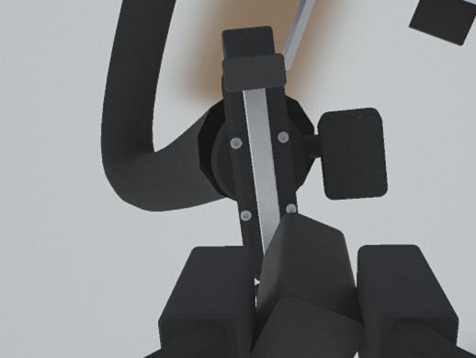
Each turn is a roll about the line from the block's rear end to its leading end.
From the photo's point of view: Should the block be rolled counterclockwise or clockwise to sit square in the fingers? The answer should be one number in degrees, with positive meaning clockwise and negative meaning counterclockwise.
-24.7
